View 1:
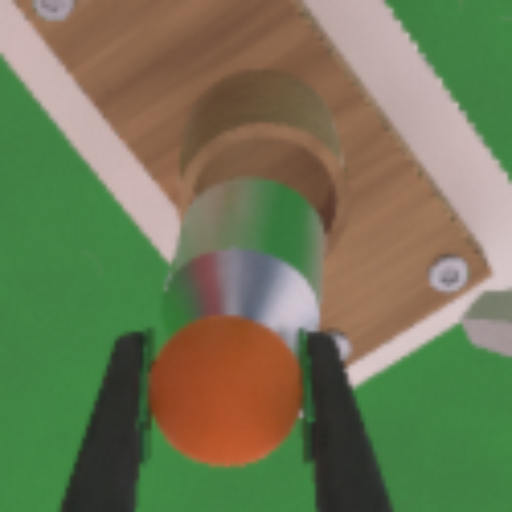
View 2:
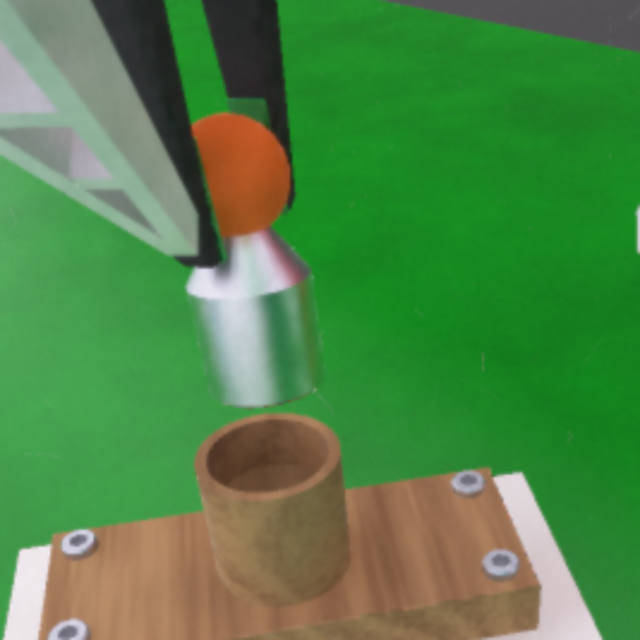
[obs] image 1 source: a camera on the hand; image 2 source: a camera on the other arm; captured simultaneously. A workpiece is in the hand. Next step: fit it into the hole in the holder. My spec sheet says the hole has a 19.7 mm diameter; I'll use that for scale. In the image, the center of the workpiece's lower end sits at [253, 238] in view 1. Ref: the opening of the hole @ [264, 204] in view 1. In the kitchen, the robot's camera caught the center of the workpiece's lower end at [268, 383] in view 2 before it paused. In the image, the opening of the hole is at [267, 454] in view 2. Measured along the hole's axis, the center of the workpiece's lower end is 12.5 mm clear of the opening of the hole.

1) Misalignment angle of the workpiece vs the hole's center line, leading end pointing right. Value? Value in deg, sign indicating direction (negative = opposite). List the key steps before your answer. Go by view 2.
Leading end at [268, 383]
30 mm back along its center line: [231, 183]
If it were straight, that would be at [238, 192]
The difference has a component of 5.4 px left
At about 7.47 px/mm, that's 5.4 / 7.47 = 0.7 mm
Its back end leans asin(0.7 / 30) = 1° that way, so its leading end points right
Answer: 1

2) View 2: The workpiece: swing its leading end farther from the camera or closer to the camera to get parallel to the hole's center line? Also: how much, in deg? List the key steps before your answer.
Leading end at [268, 383]
30 mm back along its center line: [231, 183]
If it were straight, that would be at [238, 192]
The difference has a component of 13.0 px farther from the camera
At about 2.75 px/mm, that's 13.0 / 2.75 = 4.7 mm
Its back end leans asin(4.7 / 30) = 9° that way, so its leading end points closer to the camera
Answer: farther, 9 degrees

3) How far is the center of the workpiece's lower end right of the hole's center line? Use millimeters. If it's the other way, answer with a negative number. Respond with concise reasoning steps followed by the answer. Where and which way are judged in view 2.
Leading end at [268, 383], hole at [267, 454]
Gap along the axis ≈ 12.5 mm
Pushed straight in, it lands at [278, 449]
Its miss has a component of 11.2 px right
Scale that way ≈ 6.28 px/mm
Offset = 11.2 / 6.28 = 1.8 mm
Answer: 1.8

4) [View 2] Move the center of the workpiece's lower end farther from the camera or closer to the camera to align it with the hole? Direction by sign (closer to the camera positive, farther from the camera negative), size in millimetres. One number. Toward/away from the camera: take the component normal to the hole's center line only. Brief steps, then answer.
View 2: leading end at [268, 383], hole at [267, 454]
View 1: leading end at [253, 238], hole at [264, 204]
Let g be the gap along the axis, d the offset away from view 2's camera, and s the offset to the right in view 2
s ≈ 1.8 mm
In view 2 it looks 10.6 mm out along the axis: 0.81 g + 0.59 d = 10.6
In view 1 it looks -1.6 mm across the axis (right is positive): -0.85 d - 0.53 s = -1.6
Solving: g = 12.5 mm, d = 0.8 mm
Answer: 0.8
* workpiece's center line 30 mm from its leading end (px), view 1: [226, 385]
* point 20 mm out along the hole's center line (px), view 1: [269, 271]
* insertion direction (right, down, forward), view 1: [-0.01, -0.20, 0.98]
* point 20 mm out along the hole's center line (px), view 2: [250, 345]
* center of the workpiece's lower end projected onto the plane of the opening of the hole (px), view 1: [251, 197]

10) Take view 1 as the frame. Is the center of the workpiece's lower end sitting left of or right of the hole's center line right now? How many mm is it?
left, 1.7 mm

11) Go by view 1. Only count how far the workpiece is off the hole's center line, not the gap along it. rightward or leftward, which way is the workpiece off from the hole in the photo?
leftward
